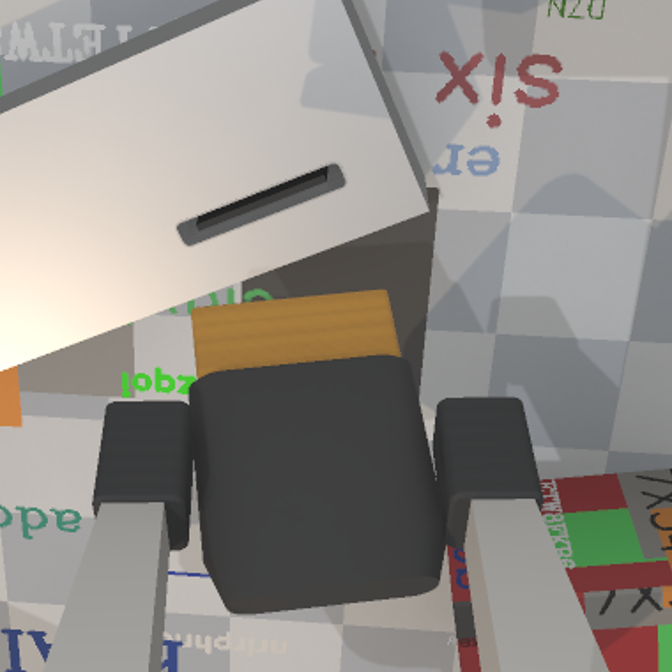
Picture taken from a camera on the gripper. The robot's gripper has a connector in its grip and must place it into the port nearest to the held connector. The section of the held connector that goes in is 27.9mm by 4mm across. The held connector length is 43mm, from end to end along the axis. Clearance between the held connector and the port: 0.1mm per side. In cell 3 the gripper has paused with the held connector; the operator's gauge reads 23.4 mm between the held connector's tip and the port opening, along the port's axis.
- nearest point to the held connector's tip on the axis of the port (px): [246, 270]
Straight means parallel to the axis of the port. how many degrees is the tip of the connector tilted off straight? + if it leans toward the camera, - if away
+27°
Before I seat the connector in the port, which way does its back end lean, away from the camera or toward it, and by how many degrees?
Away from the camera, by 27 degrees.
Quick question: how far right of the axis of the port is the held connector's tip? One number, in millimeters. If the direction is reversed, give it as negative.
+6.6
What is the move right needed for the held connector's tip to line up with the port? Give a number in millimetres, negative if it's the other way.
-6.6
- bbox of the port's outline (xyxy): [174, 161, 347, 247]
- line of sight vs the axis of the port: 23°
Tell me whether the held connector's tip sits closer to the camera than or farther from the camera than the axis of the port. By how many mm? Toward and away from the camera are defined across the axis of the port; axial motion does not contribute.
farther, 4.3 mm
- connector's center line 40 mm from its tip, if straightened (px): [269, 471]
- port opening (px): [260, 205]
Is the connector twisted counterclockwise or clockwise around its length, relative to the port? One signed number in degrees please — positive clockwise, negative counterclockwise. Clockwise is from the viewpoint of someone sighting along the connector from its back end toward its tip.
+24
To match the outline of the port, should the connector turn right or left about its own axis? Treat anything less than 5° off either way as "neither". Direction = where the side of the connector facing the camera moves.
left
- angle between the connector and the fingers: 16°
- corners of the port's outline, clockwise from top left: [174, 225], [337, 161], [347, 185], [186, 247]
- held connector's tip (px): [289, 305]
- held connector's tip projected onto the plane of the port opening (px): [297, 236]
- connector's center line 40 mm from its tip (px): [330, 574]
